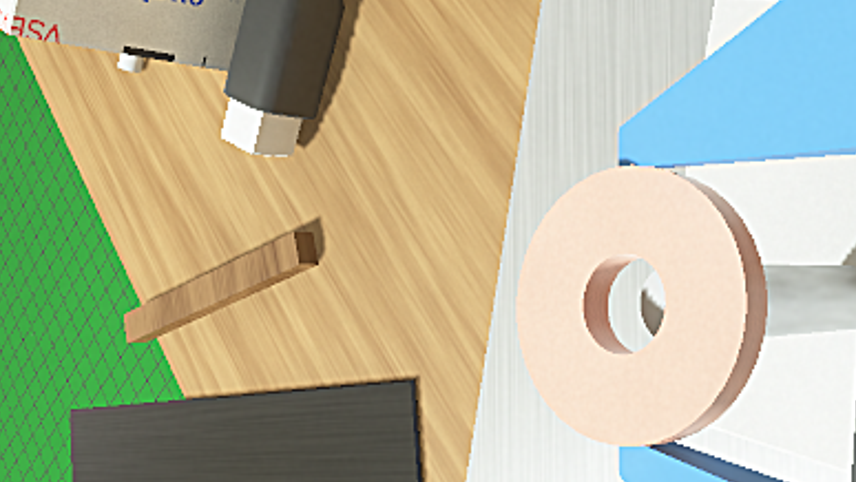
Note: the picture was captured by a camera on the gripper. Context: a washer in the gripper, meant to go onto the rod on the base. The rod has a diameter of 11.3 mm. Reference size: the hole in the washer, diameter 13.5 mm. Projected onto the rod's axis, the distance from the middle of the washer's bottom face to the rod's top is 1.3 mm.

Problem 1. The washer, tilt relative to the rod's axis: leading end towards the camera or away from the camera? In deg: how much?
1° away

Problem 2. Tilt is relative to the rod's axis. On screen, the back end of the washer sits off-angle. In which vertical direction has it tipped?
Up

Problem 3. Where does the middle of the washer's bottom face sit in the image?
[647, 305]

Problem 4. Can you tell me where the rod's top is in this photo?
[674, 304]

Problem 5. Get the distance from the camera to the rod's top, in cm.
15.4 cm

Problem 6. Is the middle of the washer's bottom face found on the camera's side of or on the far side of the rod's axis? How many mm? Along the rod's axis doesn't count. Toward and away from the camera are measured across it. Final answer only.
4 mm to the far side

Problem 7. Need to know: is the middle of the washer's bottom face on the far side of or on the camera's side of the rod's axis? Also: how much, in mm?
4 mm to the far side

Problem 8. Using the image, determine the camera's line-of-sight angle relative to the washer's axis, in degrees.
34

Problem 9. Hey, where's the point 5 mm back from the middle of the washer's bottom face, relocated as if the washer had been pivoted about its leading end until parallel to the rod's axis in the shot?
[626, 306]

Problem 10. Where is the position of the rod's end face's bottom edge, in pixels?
[675, 345]

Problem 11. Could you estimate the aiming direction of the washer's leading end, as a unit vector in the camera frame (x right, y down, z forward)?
[0.59, 0.11, 0.80]

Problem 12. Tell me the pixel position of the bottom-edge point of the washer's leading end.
[648, 443]

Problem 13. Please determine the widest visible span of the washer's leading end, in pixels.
272

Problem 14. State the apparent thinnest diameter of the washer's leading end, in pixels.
225

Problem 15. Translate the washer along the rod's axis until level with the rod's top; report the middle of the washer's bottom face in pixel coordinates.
[652, 305]
